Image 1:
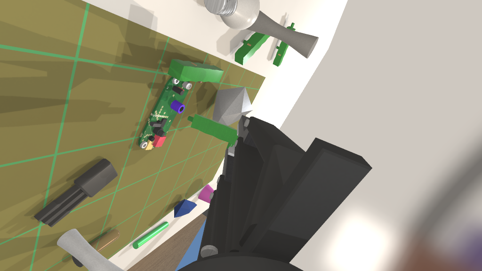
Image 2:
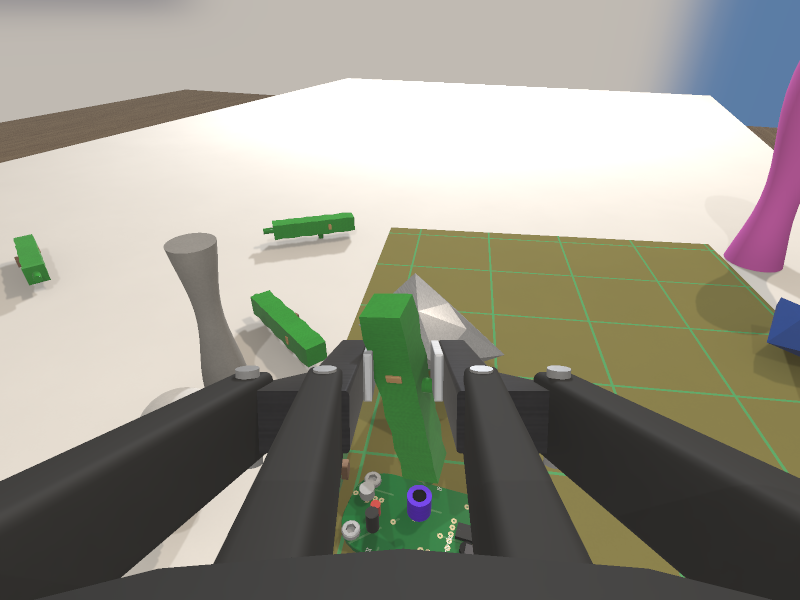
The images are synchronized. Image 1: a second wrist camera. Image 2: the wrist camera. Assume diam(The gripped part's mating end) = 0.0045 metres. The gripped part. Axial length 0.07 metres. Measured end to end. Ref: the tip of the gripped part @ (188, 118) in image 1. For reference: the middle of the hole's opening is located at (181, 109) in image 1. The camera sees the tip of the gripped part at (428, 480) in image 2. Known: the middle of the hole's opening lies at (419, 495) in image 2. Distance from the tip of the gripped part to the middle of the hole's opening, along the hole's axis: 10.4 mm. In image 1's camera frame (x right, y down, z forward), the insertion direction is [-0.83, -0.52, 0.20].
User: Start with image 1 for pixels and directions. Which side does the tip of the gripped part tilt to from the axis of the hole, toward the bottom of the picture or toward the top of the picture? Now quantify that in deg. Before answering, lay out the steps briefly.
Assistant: Tip at (188, 118)
30 mm back along its center line: (219, 130)
If it were straight, that would be at (217, 136)
The difference has a component of 5.8 px toward the top of the picture
At about 1.21 px/mm, that's 5.8 / 1.21 = 4.8 mm
Its rear end leans asin(4.8 / 30) = 9° that way, so its tip points toward the bottom of the picture
Final answer: Down, 9 degrees
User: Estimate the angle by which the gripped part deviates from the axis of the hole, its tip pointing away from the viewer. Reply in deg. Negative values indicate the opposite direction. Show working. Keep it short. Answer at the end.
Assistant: If it were straight, the gripped part would be seen about 64° from end-on
It's seen about 59° from end-on
Its rear end leans 64 - 59 = 5° toward the viewer, so its tip points away from the viewer
Final answer: 5
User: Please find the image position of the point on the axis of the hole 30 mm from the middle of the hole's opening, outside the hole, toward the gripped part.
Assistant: (209, 126)
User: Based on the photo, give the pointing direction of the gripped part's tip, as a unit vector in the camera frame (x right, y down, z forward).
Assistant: [-0.89, -0.36, 0.28]
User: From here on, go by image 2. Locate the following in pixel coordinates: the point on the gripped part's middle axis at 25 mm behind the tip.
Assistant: (415, 428)
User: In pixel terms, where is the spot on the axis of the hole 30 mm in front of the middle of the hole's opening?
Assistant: (421, 435)
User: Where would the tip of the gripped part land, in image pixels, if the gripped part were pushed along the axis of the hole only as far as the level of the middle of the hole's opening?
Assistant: (427, 499)
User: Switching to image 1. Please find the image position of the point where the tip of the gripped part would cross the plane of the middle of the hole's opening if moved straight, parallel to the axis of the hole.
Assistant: (179, 112)
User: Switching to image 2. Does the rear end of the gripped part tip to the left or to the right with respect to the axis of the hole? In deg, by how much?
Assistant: Left, 10 degrees
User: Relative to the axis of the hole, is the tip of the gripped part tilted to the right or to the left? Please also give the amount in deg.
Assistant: Right, 10 degrees
